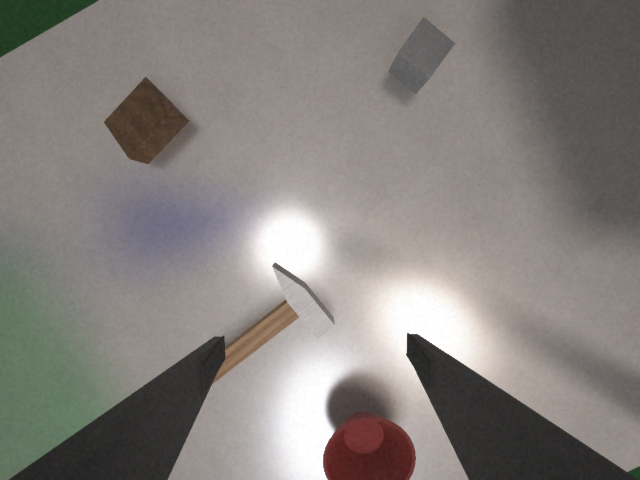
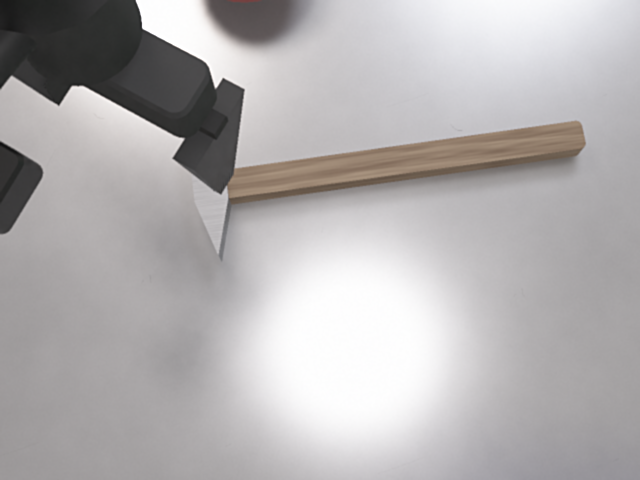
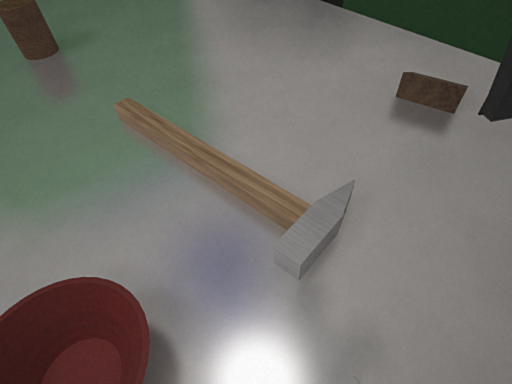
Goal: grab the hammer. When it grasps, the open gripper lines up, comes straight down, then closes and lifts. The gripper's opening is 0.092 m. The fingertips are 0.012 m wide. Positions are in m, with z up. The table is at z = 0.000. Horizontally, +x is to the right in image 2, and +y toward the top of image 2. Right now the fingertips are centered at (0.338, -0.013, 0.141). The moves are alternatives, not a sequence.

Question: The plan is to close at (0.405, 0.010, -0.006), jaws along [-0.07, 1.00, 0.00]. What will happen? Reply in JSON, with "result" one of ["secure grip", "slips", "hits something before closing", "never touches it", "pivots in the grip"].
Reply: {"result": "hits something before closing"}

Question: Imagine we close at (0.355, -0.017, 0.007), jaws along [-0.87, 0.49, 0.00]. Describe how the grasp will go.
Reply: It's held firmly, and lifts cleanly.

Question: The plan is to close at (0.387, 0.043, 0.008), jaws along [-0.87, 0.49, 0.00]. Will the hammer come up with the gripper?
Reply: No.

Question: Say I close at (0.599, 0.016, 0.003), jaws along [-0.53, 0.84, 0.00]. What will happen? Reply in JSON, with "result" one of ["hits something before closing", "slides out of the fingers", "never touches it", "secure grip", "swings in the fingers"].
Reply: {"result": "slides out of the fingers"}

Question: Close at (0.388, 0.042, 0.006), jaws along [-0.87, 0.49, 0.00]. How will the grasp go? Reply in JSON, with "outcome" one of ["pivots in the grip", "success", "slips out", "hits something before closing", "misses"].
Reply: {"outcome": "hits something before closing"}

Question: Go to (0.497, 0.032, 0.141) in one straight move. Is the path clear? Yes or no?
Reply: Yes

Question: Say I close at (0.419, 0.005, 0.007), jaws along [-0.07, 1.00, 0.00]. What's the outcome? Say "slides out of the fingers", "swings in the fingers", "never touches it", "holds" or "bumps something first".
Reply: holds

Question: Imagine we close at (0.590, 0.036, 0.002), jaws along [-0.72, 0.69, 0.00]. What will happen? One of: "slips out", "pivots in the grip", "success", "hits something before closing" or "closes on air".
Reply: pivots in the grip

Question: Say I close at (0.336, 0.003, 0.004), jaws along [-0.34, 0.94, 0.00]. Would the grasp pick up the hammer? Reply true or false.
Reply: false

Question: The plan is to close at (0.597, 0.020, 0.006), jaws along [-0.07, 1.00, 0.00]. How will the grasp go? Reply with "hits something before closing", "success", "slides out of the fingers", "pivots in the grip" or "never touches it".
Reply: pivots in the grip
